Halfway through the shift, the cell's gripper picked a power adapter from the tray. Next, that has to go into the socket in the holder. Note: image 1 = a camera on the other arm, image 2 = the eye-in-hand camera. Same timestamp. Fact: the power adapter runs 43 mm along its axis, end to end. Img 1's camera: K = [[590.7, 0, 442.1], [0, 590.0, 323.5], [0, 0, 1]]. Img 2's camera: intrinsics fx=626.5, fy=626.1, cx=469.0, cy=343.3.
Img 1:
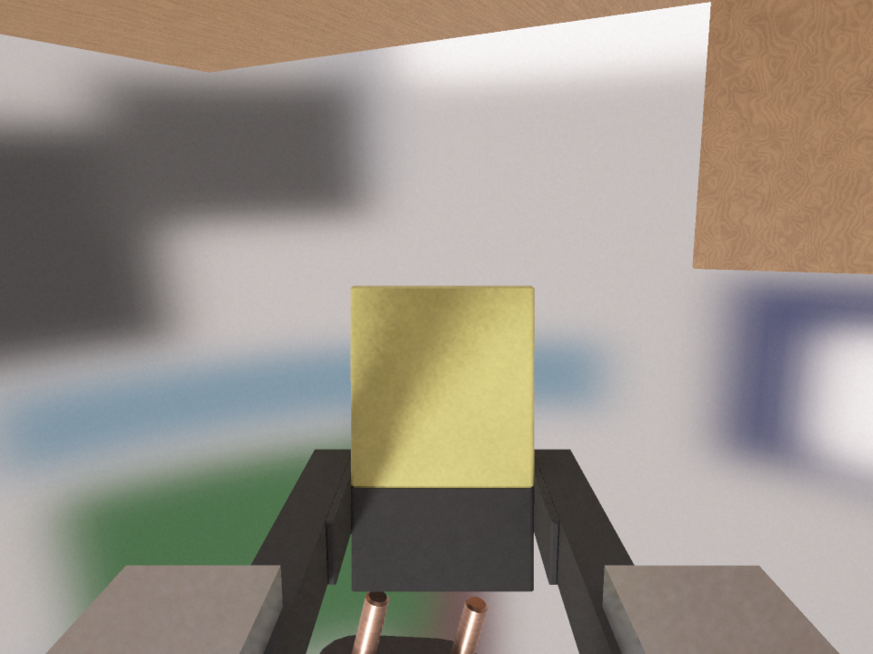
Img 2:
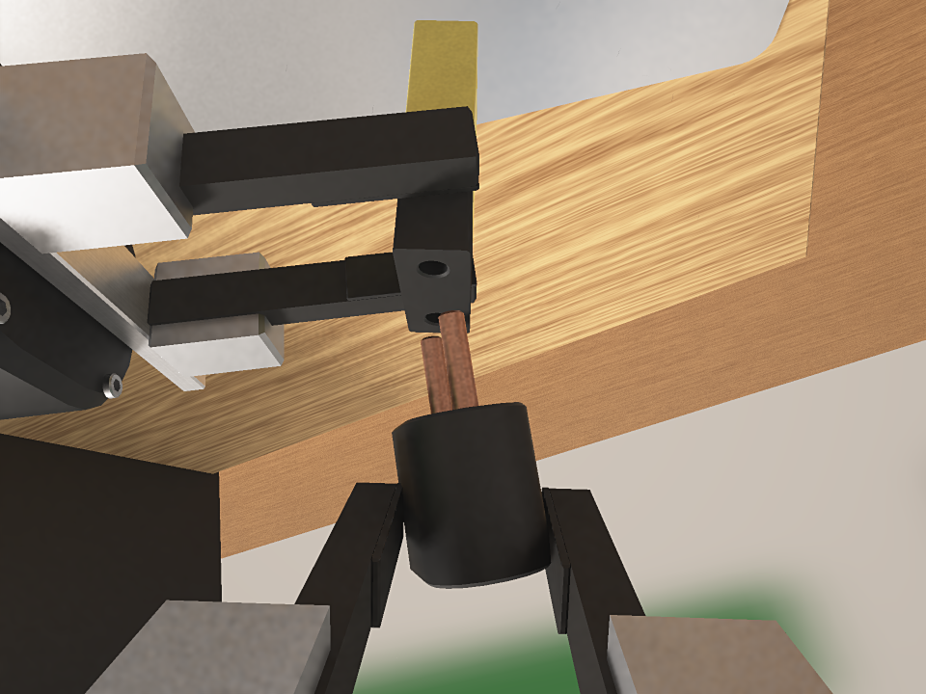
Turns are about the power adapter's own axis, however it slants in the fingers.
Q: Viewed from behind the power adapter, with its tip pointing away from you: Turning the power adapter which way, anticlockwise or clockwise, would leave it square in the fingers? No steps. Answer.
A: anticlockwise
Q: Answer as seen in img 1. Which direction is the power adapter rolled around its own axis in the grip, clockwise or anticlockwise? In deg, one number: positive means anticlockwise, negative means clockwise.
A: 14
